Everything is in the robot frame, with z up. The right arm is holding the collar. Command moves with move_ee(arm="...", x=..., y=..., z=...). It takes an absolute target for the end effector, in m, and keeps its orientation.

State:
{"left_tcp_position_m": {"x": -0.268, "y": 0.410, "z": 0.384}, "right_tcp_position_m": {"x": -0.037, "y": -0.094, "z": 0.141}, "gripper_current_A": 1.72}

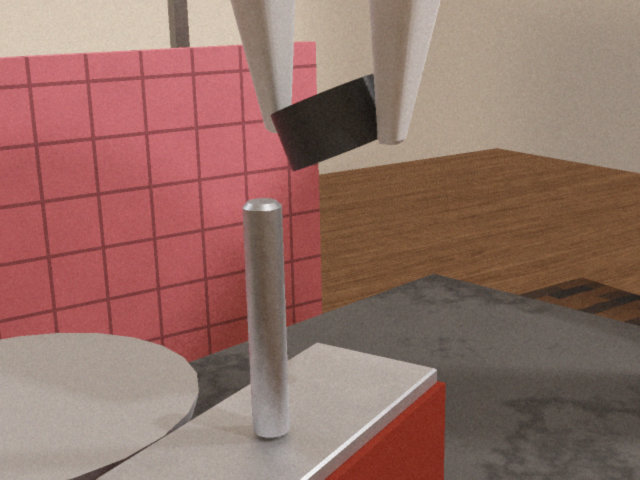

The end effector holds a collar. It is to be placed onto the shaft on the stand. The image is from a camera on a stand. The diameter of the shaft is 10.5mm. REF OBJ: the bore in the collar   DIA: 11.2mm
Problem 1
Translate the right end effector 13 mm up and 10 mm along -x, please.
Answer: move_ee(arm="right", x=-0.047, y=-0.094, z=0.154)
